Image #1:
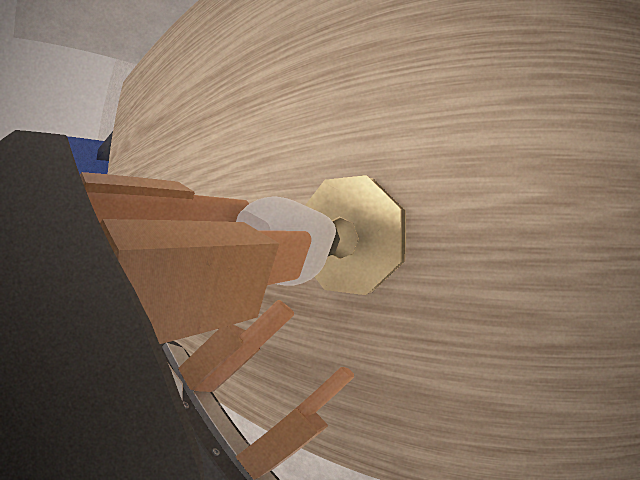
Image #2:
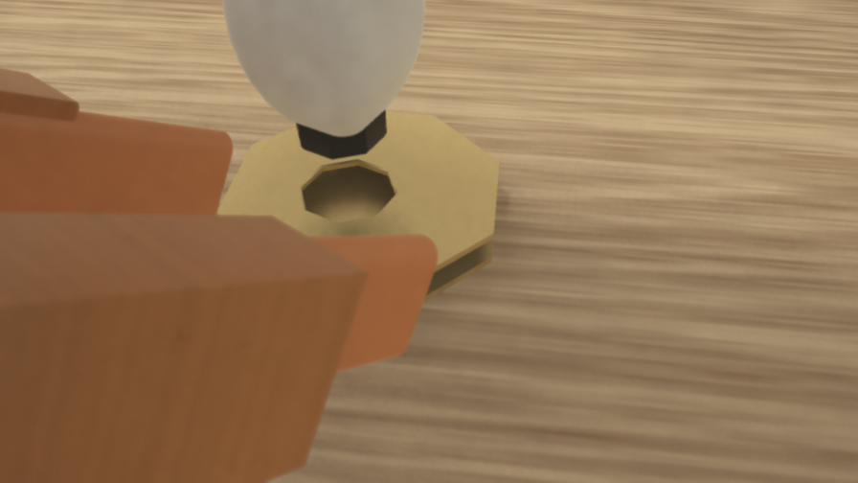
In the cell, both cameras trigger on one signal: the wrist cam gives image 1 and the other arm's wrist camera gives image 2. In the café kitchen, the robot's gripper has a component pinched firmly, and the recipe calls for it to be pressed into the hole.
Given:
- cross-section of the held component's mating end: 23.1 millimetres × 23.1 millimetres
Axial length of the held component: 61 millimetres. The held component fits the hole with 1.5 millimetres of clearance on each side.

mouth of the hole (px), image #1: (339, 238)
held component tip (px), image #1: (323, 238)
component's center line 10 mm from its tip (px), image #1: (314, 239)
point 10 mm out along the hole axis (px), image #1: (331, 238)
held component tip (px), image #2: (341, 133)
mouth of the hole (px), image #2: (347, 189)
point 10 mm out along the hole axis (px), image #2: (344, 161)
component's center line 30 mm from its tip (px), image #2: (330, 30)
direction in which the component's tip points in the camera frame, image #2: [0.01, 0.72, 0.69]
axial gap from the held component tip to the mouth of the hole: 19.5 mm
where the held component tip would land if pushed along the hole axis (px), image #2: (347, 189)
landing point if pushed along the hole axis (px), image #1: (339, 238)

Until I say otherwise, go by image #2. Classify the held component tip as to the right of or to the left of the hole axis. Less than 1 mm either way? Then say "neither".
neither

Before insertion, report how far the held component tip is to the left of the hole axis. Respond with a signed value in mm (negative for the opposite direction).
0.0
